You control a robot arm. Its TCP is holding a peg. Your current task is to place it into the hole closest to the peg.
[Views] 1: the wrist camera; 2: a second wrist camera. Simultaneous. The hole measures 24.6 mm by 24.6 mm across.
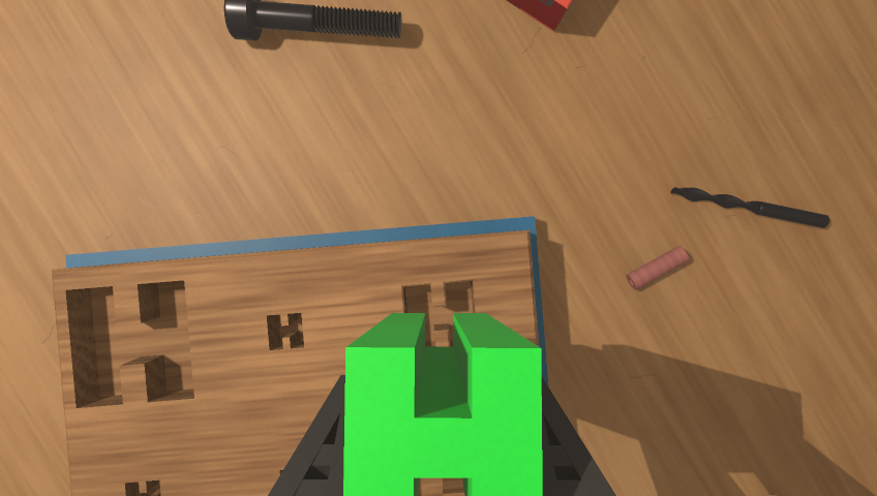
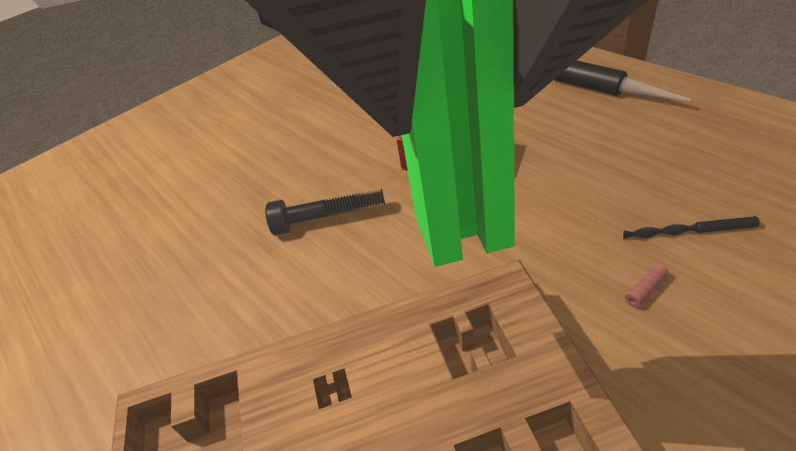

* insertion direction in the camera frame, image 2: [0.14, 0.70, 0.70]
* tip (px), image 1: [439, 360]
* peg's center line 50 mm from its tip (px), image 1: [441, 407]
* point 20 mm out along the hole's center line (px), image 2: [469, 308]
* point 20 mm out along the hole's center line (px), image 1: [441, 328]
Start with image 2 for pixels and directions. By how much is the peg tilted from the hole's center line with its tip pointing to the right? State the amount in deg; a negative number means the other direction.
1.3
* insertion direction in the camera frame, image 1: [0.00, -0.01, 1.00]
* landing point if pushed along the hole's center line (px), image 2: [470, 341]
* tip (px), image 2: [462, 230]
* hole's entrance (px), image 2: [471, 338]
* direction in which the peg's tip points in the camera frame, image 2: [0.16, 0.76, 0.63]
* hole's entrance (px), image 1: [440, 318]
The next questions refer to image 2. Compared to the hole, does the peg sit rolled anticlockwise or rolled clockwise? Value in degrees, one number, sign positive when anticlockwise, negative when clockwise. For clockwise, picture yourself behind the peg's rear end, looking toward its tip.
-5.0
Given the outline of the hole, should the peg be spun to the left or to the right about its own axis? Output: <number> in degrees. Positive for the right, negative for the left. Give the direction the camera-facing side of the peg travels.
5.0
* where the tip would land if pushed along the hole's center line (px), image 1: [437, 321]
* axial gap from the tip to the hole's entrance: 60.7 mm
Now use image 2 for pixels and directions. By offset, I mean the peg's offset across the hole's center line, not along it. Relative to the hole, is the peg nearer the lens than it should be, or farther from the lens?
Nearer
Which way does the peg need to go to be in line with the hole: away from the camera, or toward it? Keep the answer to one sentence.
It needs to go away from the camera.
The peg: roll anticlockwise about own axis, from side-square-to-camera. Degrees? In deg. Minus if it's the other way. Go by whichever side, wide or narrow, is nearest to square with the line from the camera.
13.4
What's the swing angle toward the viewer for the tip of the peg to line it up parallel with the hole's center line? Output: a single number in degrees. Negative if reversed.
-4.6
